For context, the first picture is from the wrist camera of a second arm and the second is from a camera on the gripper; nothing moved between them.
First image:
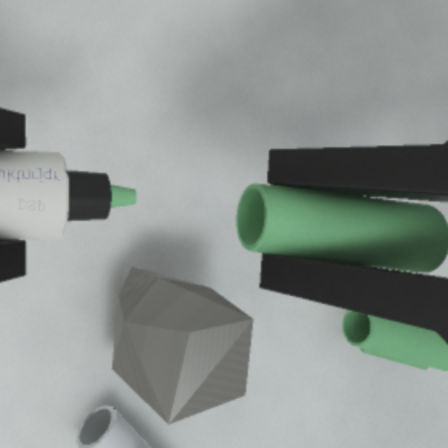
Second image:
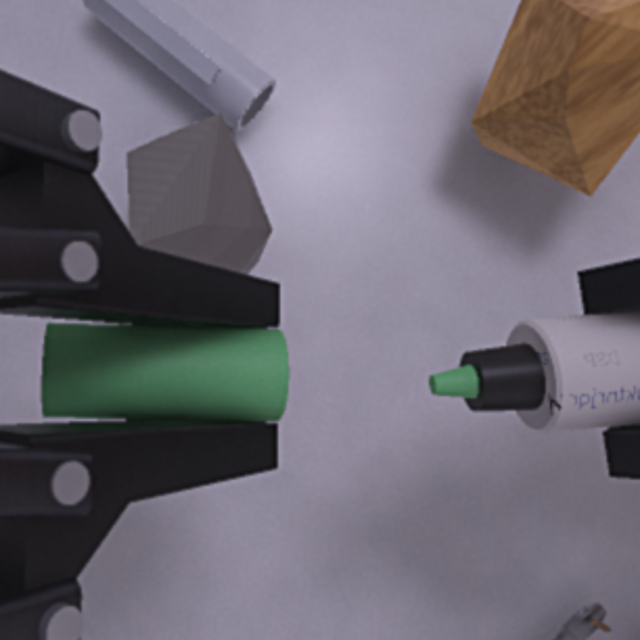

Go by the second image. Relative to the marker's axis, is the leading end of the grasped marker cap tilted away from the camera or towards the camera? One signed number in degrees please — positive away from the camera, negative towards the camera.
+5
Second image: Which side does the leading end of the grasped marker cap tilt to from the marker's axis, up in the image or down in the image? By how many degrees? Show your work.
Leading end at (279, 374)
30 mm back along its center line: (81, 370)
If it were straight, that would be at (82, 392)
The difference has a component of 21.0 px up in the image
At about 6.68 px/mm, that's 21.0 / 6.68 = 3.1 mm
Its tail end leans asin(3.1 / 30) = 6° that way, so its leading end points down in the image
=> down, 6°
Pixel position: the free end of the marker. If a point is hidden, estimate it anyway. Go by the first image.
(134, 196)
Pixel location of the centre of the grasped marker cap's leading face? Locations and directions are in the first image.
(250, 216)
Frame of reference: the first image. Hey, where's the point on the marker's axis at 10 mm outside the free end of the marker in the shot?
(181, 197)
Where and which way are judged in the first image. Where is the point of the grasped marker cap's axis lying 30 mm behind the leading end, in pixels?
(397, 235)
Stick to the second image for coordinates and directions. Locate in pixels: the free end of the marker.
(432, 385)
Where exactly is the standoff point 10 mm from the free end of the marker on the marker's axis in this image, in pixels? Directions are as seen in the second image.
(369, 390)
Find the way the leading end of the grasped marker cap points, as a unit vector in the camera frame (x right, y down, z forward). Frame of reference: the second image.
[0.99, 0.03, 0.13]
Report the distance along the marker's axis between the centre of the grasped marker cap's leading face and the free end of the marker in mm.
24.1 mm
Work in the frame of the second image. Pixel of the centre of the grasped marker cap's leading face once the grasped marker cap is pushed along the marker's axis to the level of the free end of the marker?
(432, 361)
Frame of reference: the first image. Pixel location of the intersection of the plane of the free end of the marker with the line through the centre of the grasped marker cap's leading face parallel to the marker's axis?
(136, 214)
